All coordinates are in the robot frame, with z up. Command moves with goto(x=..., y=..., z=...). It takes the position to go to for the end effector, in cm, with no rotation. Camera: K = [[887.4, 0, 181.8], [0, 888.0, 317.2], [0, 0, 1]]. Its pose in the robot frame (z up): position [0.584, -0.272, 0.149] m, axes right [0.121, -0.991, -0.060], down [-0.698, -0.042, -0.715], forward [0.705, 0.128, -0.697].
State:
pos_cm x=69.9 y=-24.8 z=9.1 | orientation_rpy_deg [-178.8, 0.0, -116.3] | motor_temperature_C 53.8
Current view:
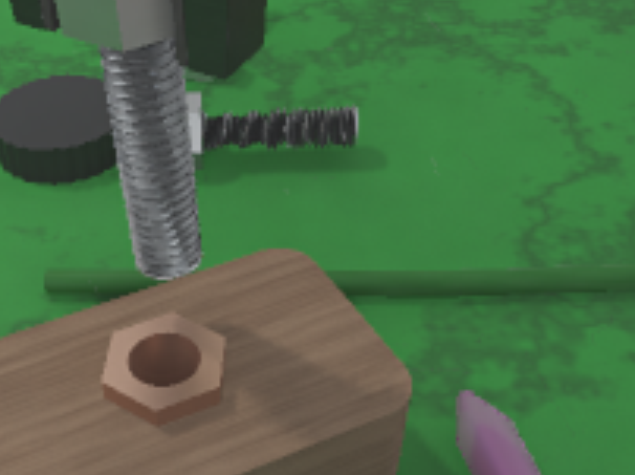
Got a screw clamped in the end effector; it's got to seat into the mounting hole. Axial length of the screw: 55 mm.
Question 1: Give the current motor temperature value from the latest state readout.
53.8 C

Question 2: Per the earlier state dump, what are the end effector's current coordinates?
x=69.9 y=-24.8 z=9.1
